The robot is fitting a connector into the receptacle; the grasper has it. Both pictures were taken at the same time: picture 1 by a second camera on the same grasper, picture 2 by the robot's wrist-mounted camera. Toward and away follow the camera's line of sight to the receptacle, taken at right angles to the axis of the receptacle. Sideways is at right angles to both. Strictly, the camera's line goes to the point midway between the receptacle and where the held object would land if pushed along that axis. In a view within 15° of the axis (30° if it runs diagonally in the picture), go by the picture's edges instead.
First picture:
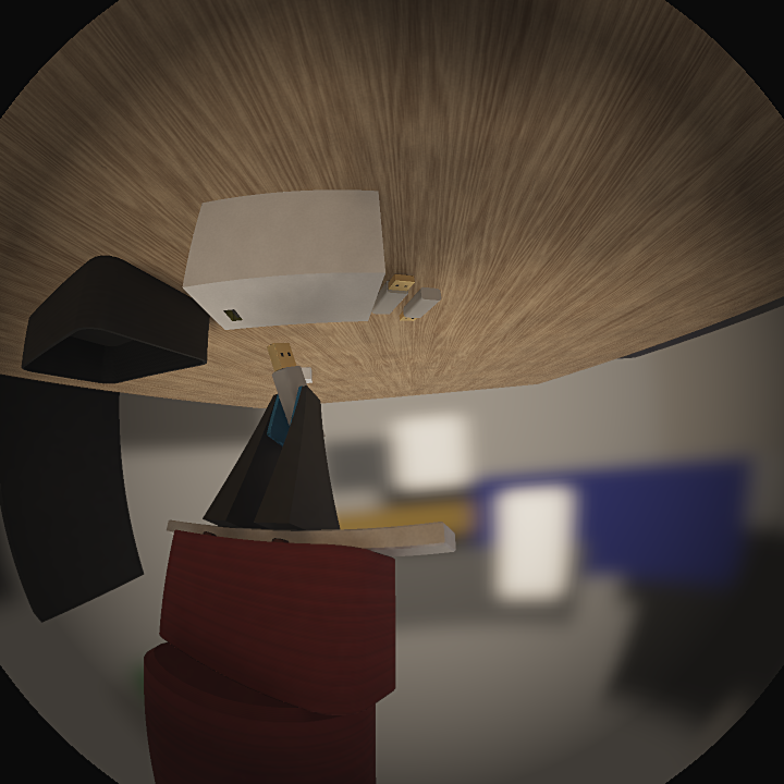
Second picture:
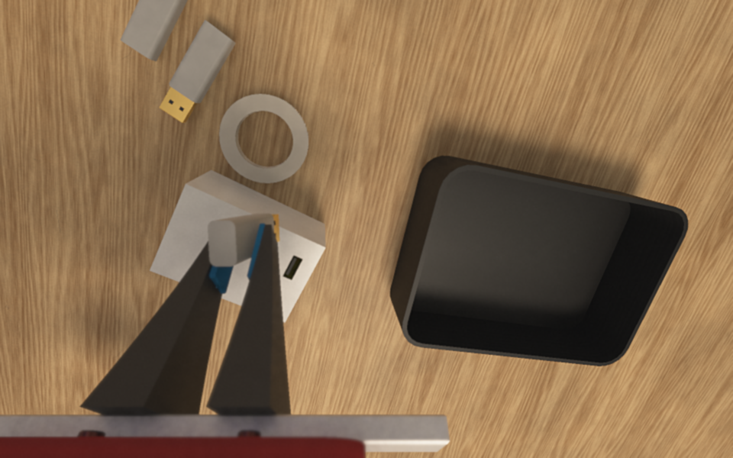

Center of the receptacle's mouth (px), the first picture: (233, 315)
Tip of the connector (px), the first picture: (278, 344)
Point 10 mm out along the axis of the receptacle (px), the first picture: (231, 339)
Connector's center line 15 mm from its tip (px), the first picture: (288, 375)
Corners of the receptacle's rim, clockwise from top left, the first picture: (222, 310), (234, 309), (243, 320), (232, 321)
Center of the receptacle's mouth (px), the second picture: (292, 267)
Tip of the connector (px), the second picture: (274, 227)
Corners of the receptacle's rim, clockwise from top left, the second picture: (293, 254), (303, 259), (291, 280), (282, 276)
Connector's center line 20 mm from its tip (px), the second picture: (256, 233)
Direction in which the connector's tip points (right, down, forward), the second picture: [0.09, -0.10, 0.99]
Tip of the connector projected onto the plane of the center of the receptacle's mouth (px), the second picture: (276, 221)
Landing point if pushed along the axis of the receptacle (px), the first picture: (278, 326)
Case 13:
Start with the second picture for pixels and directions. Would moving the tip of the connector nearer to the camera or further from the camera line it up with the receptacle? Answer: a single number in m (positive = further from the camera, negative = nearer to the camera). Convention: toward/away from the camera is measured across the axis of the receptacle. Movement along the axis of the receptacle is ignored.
+0.020
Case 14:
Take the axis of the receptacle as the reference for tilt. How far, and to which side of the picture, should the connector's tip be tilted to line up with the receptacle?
15° to the left
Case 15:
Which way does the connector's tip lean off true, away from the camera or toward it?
Away
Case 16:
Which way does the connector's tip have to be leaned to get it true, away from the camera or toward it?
Toward
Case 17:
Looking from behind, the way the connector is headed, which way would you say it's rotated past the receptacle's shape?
Counterclockwise.
